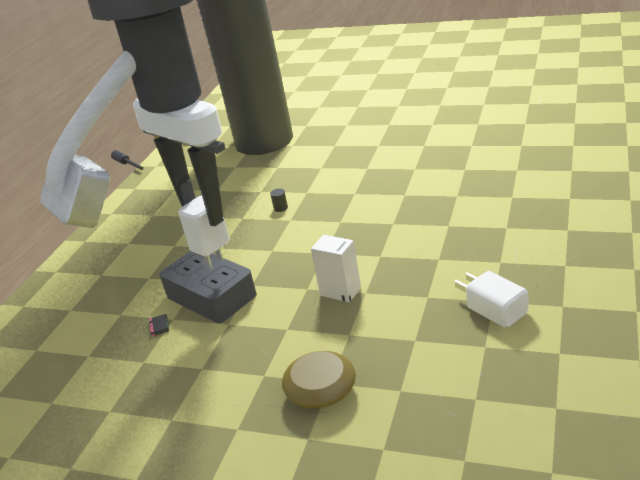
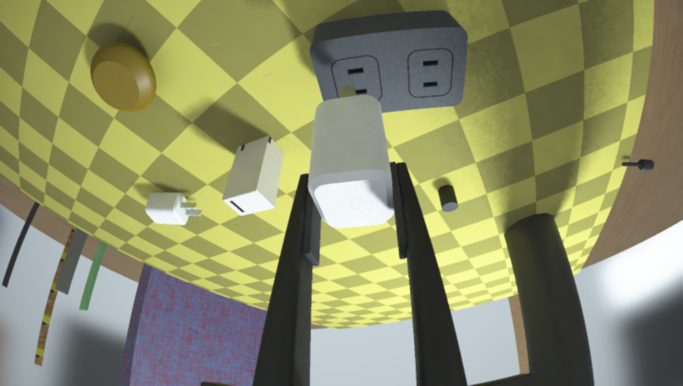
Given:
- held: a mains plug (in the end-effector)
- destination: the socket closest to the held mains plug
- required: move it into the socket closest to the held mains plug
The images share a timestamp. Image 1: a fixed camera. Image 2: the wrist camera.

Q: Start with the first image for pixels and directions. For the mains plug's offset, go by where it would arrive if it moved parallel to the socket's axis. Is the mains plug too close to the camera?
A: Yes.
